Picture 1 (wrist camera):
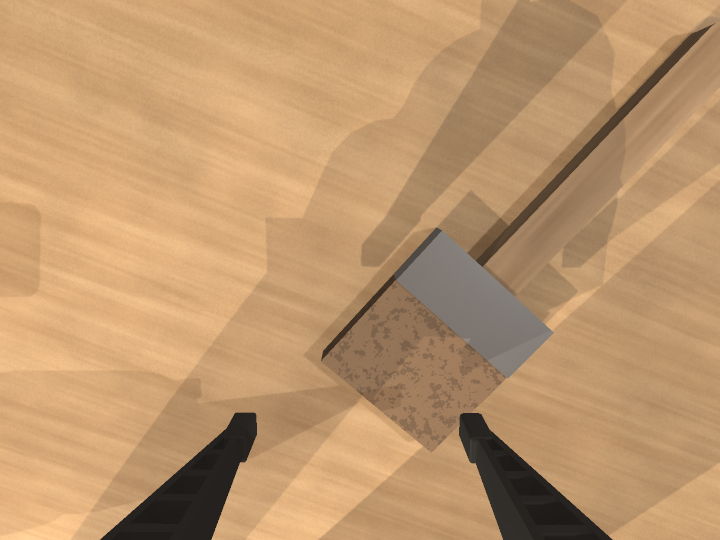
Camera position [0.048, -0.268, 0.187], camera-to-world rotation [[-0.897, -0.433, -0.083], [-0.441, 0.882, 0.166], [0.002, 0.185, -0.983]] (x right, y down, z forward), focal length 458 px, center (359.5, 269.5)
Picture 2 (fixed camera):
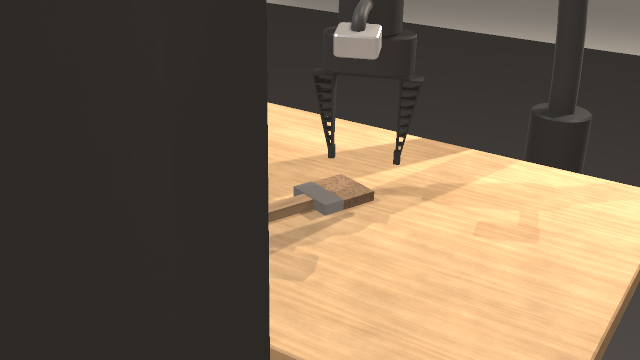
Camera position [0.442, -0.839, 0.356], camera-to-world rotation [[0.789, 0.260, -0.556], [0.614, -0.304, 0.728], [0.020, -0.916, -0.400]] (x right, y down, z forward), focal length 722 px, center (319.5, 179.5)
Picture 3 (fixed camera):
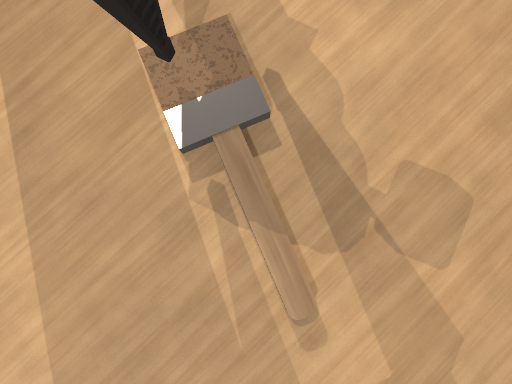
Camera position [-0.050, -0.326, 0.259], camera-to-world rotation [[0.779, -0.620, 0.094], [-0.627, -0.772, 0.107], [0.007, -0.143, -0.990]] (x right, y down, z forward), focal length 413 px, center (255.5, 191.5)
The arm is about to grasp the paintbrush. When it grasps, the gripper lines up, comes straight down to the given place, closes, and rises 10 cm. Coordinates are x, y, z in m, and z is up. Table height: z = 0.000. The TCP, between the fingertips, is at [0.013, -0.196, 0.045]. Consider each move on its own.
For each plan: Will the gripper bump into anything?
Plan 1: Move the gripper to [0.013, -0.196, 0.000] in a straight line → Yes
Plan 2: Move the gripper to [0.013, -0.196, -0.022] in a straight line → Yes
